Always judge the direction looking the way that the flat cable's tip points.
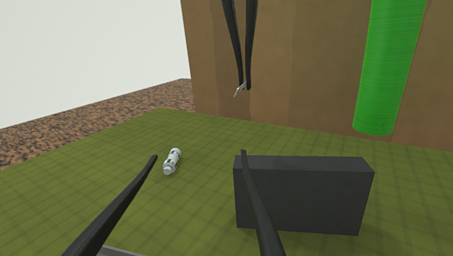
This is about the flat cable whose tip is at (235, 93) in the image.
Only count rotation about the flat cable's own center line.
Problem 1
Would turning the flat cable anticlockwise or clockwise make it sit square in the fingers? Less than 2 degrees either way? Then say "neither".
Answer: Clockwise
